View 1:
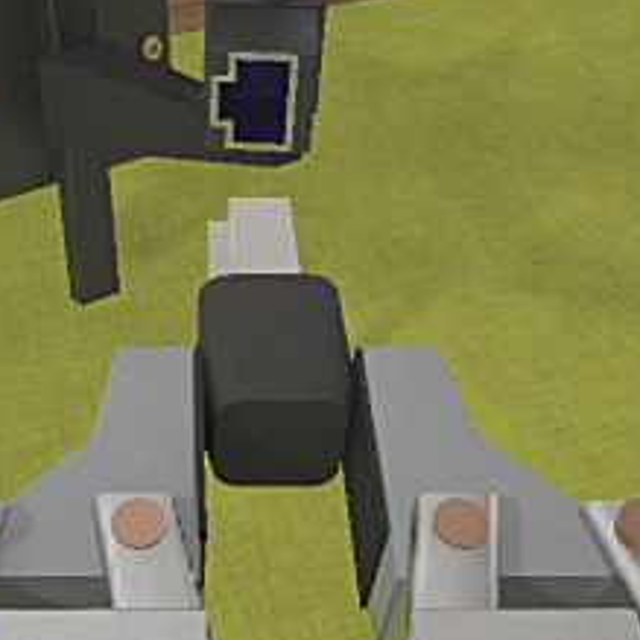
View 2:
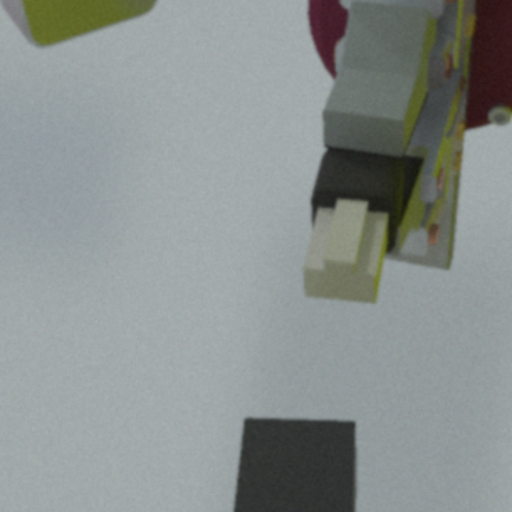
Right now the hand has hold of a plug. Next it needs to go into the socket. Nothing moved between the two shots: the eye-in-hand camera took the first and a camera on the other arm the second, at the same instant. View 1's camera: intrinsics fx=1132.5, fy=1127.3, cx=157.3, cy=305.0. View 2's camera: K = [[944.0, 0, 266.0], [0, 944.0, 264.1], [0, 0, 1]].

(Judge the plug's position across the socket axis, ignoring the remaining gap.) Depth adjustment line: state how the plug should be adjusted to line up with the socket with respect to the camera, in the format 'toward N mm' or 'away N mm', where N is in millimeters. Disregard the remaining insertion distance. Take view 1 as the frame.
toward 4.1 mm
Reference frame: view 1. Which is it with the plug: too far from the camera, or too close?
Too far from the camera, 4.1 mm.
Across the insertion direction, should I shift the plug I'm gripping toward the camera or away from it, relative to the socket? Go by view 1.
I should shift it toward the camera.
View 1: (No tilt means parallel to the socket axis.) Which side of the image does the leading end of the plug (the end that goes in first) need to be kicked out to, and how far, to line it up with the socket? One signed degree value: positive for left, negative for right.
-5°
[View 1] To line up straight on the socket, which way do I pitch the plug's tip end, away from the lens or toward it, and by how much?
Away from the lens, 7°
